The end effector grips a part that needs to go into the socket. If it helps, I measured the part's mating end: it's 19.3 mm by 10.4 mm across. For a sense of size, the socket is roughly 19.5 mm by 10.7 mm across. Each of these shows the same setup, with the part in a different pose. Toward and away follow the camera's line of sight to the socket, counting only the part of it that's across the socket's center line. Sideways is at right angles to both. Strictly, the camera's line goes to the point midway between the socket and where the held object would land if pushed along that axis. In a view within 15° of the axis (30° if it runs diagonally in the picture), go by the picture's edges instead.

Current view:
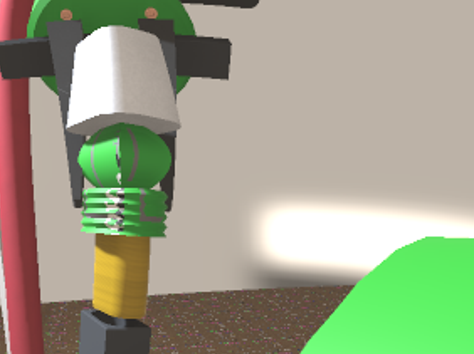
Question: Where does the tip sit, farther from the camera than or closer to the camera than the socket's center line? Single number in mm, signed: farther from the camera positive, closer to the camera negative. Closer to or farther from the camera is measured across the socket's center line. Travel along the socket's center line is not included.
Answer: -2

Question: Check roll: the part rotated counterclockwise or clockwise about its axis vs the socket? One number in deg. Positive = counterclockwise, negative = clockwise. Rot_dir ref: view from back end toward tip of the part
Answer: 9

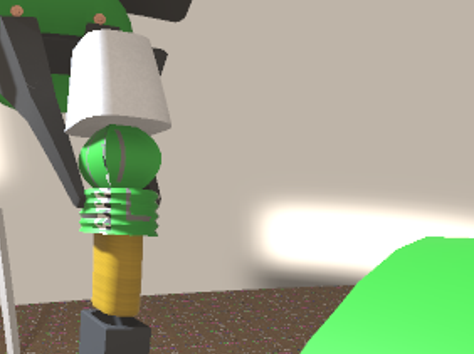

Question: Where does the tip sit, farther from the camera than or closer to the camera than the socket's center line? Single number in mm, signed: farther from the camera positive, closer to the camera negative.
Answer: 0

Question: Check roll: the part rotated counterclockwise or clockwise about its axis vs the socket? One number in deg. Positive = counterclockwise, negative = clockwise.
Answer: 0

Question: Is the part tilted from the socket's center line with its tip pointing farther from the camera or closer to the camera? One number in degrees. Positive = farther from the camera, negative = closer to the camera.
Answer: 0

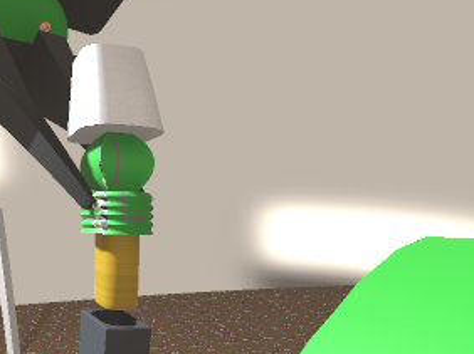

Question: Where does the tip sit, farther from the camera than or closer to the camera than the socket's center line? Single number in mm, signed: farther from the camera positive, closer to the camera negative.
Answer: 8

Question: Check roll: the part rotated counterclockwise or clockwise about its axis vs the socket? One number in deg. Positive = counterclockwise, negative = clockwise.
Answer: -3

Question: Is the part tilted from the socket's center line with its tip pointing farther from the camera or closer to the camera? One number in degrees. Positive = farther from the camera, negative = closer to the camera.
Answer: 0

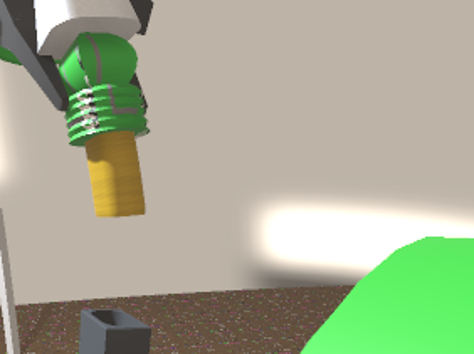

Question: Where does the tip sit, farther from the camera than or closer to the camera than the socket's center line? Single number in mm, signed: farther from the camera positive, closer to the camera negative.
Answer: -2

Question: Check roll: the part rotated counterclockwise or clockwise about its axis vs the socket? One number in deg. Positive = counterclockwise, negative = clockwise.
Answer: 0

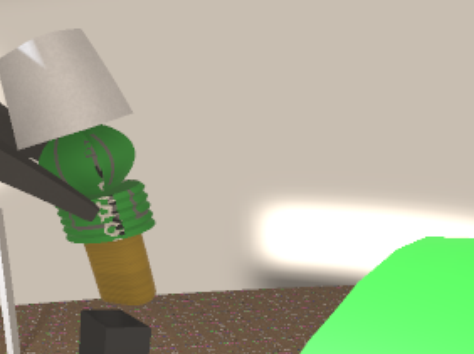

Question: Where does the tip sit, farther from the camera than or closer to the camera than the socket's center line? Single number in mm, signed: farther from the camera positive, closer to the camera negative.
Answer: 8

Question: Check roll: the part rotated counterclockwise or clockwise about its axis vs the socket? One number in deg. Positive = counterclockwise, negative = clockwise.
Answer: 29

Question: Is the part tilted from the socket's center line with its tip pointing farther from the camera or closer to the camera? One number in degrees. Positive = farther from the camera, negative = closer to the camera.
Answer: 16
